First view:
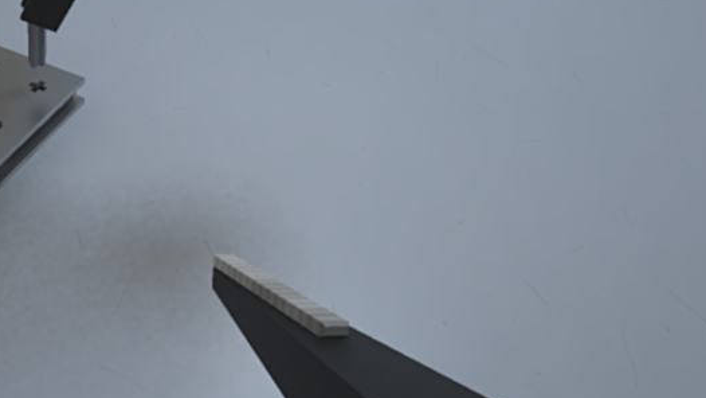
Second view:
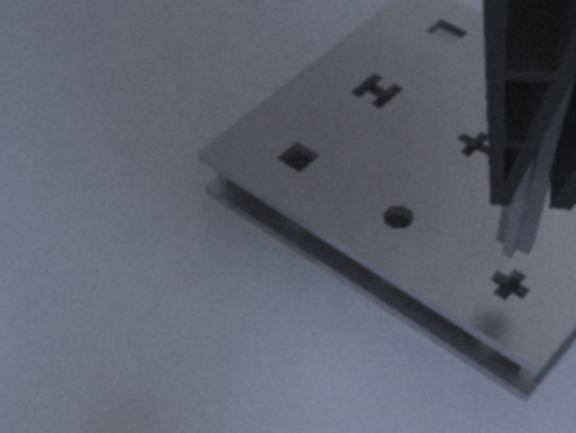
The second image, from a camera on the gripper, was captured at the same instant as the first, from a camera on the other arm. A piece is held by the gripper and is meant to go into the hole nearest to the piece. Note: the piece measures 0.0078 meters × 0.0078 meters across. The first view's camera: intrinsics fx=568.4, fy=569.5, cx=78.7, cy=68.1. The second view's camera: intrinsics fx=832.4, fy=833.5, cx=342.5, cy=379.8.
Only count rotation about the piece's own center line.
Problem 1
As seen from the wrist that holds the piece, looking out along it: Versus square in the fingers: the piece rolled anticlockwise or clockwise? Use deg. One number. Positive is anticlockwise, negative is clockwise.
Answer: -27

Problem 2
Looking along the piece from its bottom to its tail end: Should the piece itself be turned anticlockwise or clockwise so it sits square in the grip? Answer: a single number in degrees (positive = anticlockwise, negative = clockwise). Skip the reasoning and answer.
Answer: -27
